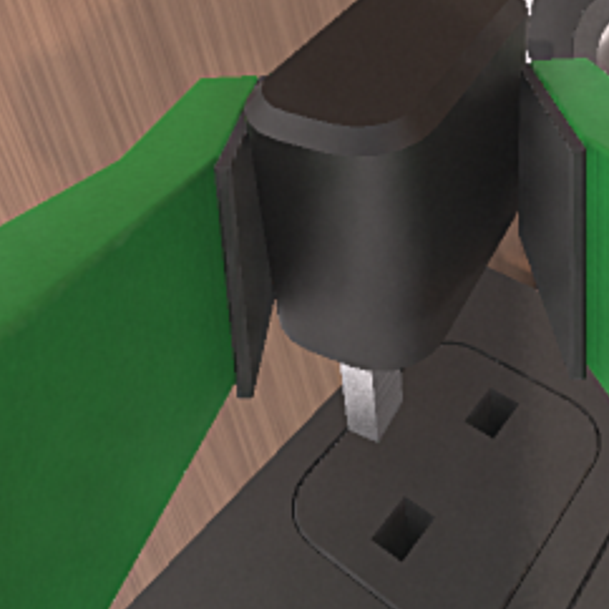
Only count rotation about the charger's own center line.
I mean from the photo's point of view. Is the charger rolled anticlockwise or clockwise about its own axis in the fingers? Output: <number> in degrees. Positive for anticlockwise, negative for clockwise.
-29
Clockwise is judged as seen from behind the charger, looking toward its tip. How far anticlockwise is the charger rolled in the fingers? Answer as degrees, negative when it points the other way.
-29
